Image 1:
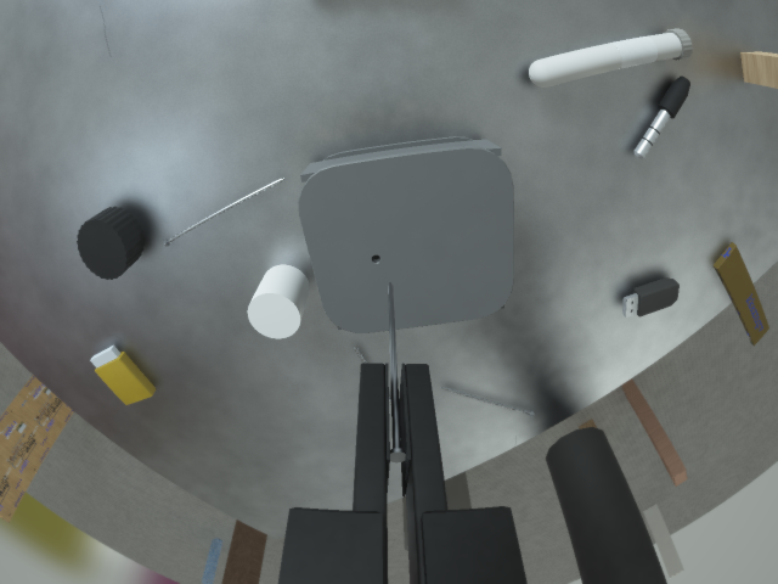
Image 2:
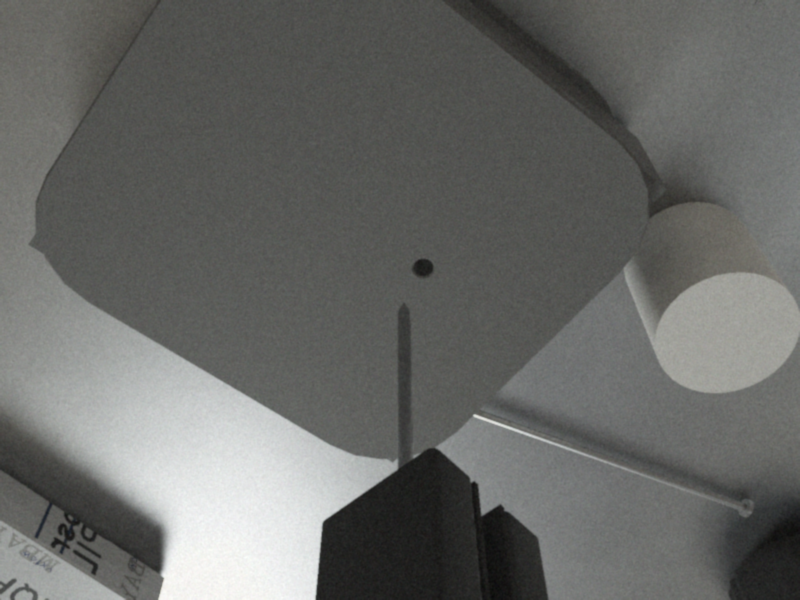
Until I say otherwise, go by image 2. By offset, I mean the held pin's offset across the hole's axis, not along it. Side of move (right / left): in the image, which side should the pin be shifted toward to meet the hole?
Right
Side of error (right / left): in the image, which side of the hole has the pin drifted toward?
Left
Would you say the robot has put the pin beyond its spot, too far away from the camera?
No
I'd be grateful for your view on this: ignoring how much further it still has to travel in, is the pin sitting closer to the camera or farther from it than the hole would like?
closer
